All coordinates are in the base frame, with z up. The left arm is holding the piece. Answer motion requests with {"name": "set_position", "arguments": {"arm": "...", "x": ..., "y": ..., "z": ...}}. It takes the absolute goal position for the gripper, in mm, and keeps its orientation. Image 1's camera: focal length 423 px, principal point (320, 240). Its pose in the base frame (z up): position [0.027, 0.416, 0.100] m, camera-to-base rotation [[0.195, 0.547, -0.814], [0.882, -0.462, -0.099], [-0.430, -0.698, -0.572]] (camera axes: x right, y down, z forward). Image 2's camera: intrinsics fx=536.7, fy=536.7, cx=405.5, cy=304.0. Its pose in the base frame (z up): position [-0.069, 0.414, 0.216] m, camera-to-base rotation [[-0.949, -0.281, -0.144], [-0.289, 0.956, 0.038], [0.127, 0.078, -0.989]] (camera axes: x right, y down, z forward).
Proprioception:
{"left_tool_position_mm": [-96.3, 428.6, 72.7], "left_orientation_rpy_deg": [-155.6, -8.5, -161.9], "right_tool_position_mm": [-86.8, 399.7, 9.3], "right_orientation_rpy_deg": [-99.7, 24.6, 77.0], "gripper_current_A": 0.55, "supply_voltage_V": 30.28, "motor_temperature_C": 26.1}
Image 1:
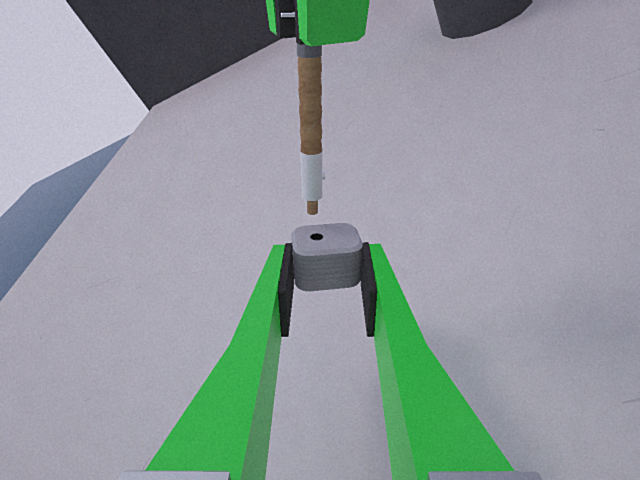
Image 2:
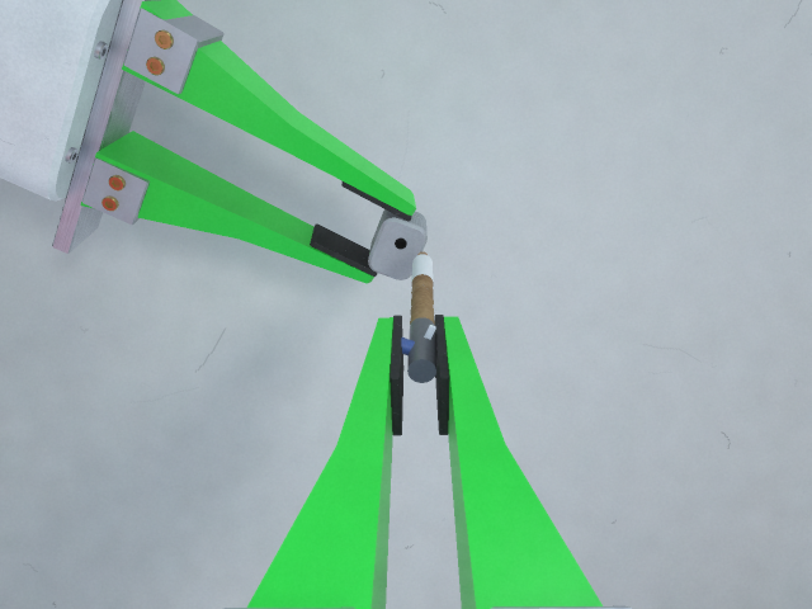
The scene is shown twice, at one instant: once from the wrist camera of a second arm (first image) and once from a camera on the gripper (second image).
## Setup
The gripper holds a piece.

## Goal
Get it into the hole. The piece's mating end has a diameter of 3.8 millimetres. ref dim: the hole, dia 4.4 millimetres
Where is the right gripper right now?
[-86.8, 399.7, 9.3]
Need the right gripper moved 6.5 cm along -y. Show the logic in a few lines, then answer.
Now at [-86.8, 399.7, 9.3]
Move by [0.0, -65.0, 0.0]
x: -86.8 + 0.0 = -86.8
y: 399.7 - 65.0 = 334.7
z: 9.3 + 0.0 = 9.3
=> {"name": "set_position", "arguments": {"arm": "right", "x": -86.8, "y": 334.7, "z": 9.3}}
